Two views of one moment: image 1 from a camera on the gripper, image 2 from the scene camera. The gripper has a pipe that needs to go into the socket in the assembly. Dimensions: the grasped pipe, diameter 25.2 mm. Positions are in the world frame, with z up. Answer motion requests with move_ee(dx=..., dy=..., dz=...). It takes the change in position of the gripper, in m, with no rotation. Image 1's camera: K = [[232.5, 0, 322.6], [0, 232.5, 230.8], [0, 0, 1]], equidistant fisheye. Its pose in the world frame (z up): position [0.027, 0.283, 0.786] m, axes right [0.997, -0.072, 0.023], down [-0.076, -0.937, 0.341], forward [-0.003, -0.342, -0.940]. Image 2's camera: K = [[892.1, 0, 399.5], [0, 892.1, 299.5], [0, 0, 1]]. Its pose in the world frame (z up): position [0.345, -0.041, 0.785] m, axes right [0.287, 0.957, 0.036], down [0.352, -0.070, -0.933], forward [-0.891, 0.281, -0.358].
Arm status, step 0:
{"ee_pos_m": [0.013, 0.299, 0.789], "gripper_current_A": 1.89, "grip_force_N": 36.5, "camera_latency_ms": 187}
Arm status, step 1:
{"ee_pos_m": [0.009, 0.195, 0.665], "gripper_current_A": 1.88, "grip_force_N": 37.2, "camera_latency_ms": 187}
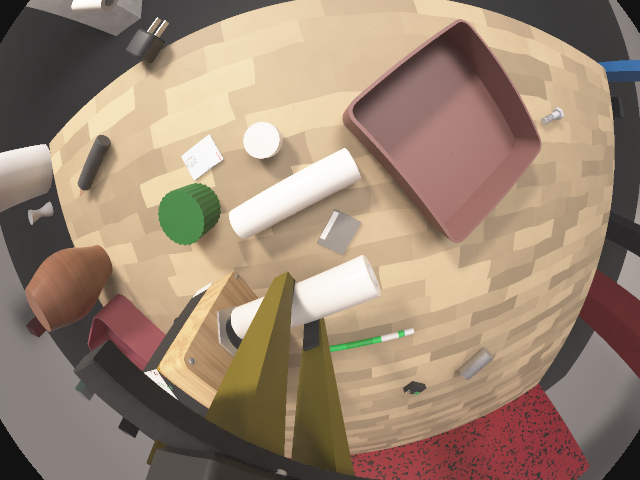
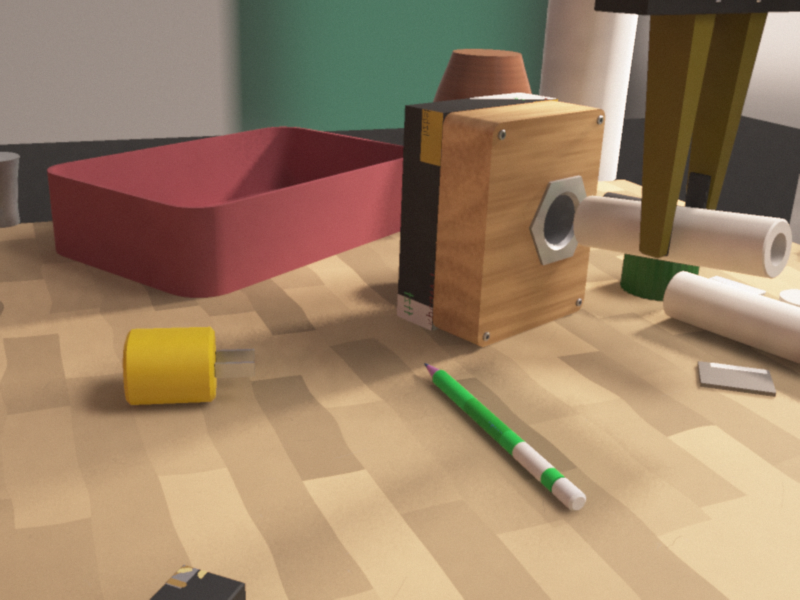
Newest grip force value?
37.2 N
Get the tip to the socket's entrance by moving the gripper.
move_ee(dx=-0.006, dy=-0.011, dz=-0.001)
